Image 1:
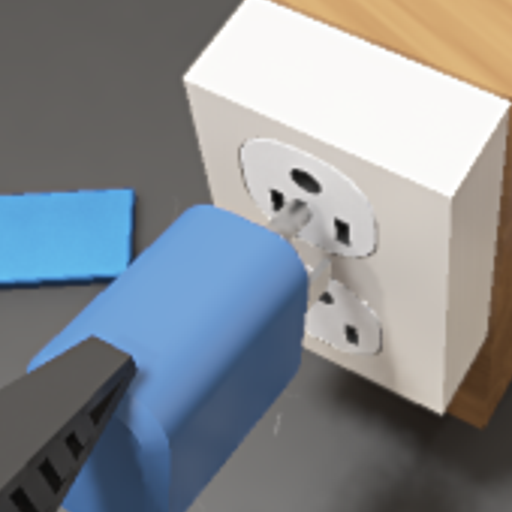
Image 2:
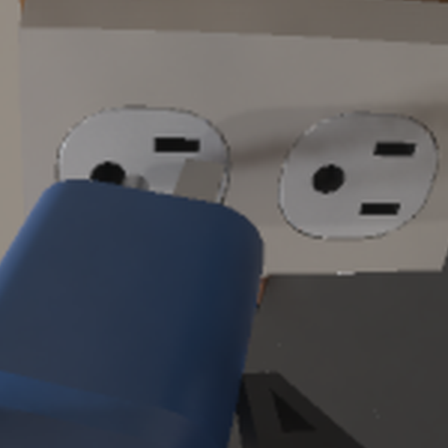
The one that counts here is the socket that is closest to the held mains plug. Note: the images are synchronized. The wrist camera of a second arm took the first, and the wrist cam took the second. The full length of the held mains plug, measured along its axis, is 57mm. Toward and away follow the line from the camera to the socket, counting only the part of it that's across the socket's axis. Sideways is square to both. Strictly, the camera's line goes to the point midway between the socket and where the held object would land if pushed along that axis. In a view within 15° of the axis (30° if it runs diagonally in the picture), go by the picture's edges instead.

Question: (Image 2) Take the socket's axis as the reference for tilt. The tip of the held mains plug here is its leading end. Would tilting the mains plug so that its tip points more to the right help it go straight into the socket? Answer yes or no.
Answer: no
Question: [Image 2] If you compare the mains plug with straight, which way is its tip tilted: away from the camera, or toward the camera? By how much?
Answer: Away from the camera, 3 degrees
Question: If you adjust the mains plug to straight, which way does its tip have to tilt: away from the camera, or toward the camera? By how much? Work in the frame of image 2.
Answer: Toward the camera, 3 degrees
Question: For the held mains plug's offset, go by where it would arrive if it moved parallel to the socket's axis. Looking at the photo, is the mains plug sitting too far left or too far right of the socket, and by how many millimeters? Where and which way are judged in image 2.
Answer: Too far right, 4.3 mm
